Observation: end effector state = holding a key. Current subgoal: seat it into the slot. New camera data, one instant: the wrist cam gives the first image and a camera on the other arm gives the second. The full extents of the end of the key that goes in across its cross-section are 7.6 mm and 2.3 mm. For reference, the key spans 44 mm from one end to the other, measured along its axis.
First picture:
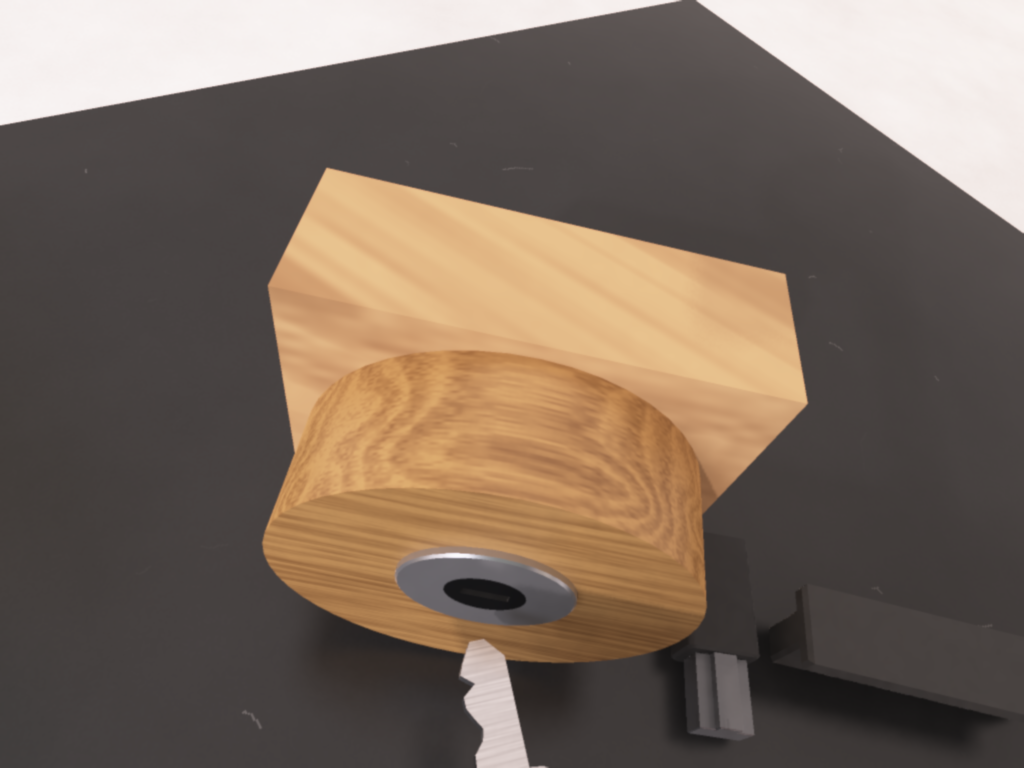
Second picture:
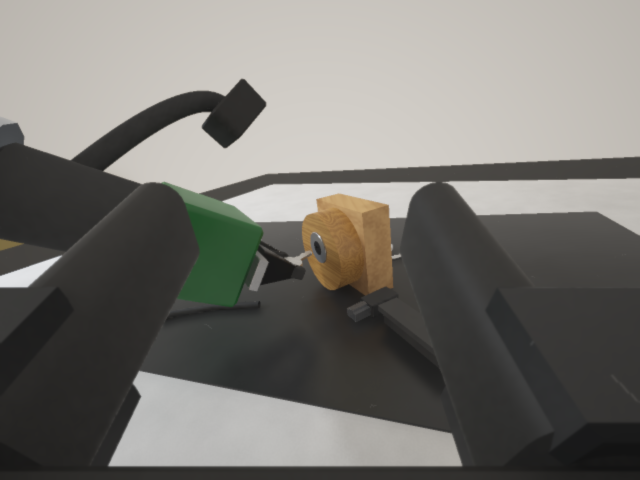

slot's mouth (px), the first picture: [484, 594]
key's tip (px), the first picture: [475, 642]
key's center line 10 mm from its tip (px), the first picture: [489, 711]
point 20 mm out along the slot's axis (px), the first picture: [463, 731]
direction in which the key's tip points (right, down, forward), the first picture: [-0.24, -0.81, 0.54]
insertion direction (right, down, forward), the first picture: [0.13, -0.79, 0.60]
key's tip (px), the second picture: [310, 251]
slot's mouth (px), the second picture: [317, 248]
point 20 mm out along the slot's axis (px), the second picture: [297, 254]
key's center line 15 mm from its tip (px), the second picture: [299, 258]
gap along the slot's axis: 7 mm
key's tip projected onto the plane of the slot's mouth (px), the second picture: [317, 249]
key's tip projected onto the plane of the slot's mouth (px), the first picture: [482, 597]

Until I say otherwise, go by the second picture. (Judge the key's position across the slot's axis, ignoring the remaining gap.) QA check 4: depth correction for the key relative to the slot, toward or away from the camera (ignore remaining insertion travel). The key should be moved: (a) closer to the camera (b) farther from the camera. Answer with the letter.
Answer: a

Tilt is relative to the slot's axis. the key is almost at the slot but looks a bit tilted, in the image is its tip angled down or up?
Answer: its tip is angled up.

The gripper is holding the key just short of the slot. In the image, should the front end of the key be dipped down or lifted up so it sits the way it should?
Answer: down

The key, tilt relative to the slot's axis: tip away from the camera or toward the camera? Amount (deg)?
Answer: 20° away

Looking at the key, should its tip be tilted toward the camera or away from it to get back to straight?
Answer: toward

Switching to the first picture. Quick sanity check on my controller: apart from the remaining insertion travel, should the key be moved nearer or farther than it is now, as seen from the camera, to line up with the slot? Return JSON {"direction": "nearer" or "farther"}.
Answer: {"direction": "nearer"}

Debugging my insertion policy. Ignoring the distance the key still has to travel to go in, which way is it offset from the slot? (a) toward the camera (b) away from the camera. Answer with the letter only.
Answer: b
